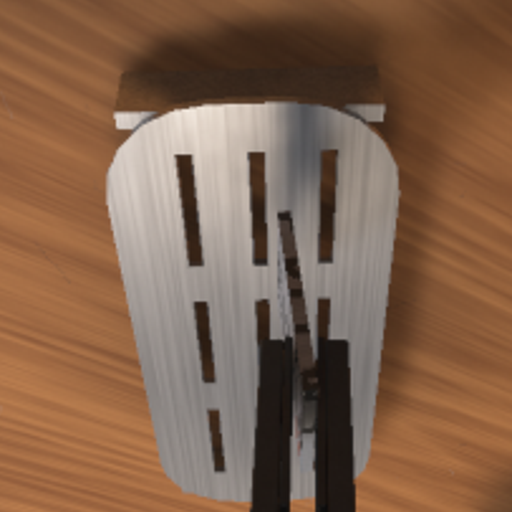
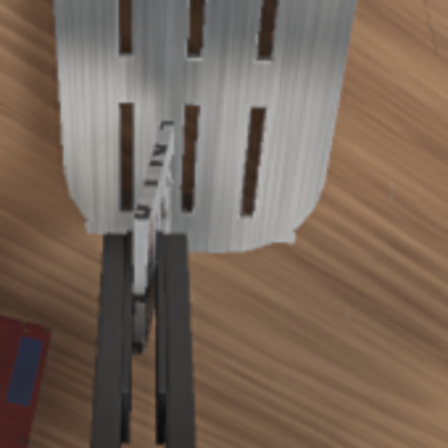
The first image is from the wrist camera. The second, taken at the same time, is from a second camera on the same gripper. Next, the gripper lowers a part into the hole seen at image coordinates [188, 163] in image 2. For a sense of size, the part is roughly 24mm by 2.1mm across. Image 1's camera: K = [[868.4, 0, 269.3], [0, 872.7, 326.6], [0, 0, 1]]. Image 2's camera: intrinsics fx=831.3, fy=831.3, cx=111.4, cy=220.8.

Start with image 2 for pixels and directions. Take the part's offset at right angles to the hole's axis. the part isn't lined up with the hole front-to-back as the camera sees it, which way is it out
forward, toward the camera
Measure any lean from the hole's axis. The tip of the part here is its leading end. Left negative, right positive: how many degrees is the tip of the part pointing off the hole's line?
4.5°
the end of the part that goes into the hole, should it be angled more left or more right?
left
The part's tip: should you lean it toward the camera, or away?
toward
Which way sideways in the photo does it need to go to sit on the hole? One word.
right
